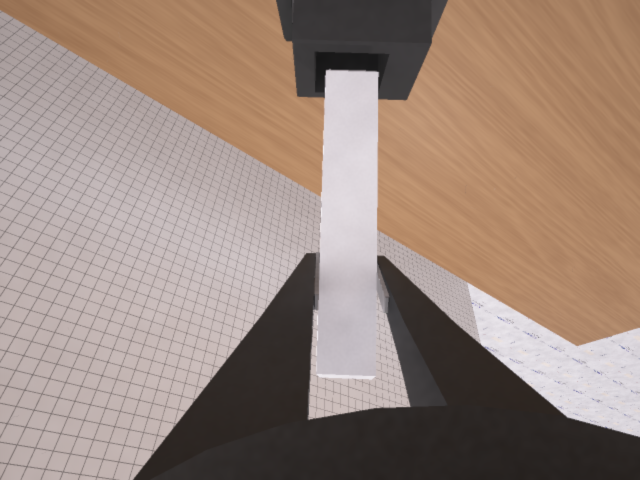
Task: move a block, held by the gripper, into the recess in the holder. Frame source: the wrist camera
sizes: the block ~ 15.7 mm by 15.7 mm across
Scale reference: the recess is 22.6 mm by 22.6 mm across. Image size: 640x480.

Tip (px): (349, 83)
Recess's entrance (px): (348, 74)
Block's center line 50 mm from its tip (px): (346, 236)
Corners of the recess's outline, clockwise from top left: (314, 51), (389, 53), (377, 94), (314, 92)
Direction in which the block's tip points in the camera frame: [0.03, -0.99, 0.17]
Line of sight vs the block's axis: 58°
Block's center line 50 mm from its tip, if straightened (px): (346, 236)
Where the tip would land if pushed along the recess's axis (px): (350, 69)
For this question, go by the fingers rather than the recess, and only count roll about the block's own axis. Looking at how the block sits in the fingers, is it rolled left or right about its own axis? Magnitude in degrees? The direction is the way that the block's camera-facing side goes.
0°
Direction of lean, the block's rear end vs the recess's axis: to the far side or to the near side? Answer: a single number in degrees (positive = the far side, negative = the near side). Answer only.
0
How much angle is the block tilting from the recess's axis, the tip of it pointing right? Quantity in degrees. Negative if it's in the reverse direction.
0
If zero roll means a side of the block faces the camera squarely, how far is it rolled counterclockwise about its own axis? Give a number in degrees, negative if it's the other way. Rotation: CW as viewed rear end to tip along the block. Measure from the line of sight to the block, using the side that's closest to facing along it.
-4
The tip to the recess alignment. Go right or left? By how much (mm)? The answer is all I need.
0 mm
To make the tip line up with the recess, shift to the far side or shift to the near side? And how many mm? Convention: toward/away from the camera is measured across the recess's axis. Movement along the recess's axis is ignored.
Far side, 3 mm
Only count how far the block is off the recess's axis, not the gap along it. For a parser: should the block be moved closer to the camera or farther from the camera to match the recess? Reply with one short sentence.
It should be moved farther from the camera.
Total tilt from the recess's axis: 0°
